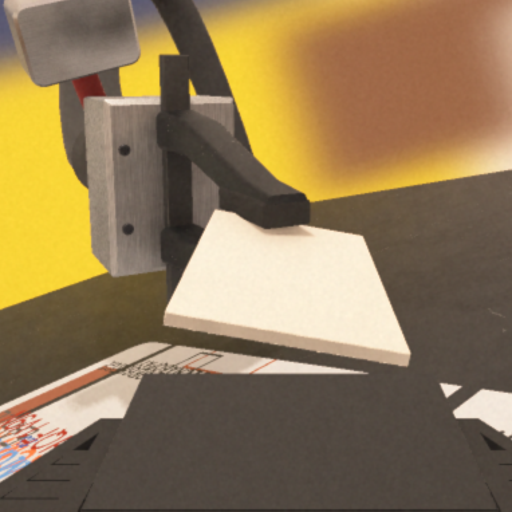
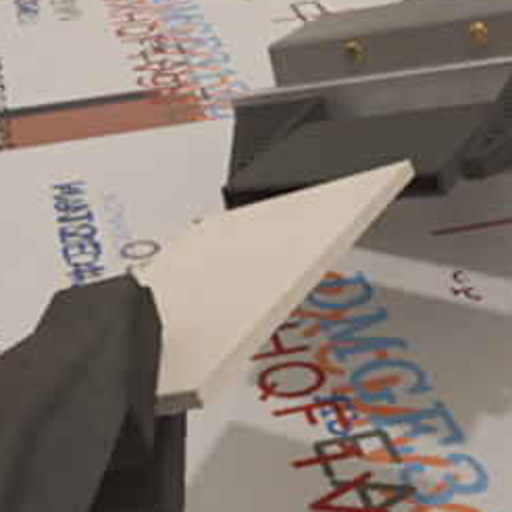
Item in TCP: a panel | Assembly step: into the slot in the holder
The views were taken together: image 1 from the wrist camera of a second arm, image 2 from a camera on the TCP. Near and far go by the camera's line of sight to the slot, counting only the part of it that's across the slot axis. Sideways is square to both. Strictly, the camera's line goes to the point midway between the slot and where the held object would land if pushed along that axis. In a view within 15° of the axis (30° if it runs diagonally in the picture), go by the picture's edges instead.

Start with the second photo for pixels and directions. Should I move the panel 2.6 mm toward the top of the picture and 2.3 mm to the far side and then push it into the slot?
Not yet. That move goes the wrong way. Turn the panel 10 deg clockwise, as seen from its rear end. Shift the panel 2.6 mm toward the bottom of the picture and 2.3 mm to the far side. Then push it straight in.

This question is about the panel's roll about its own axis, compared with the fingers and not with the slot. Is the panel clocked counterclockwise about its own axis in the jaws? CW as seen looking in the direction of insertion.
yes
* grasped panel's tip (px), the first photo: (287, 339)
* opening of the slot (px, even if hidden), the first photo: (289, 387)
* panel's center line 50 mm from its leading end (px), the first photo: (288, 260)
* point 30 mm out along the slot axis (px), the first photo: (289, 319)
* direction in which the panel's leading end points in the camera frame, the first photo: [0.00, 0.20, -0.98]
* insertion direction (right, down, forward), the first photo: [0.00, 0.20, -0.98]
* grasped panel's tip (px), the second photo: (302, 197)
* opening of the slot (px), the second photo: (326, 192)
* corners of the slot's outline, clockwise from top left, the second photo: (224, 192), (437, 175), (440, 191), (228, 207)
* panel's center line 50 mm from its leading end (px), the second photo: (182, 307)
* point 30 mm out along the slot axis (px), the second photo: (267, 248)
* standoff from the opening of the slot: 12.2 mm
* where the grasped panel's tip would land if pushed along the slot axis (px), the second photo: (325, 176)
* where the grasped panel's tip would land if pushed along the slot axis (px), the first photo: (287, 369)
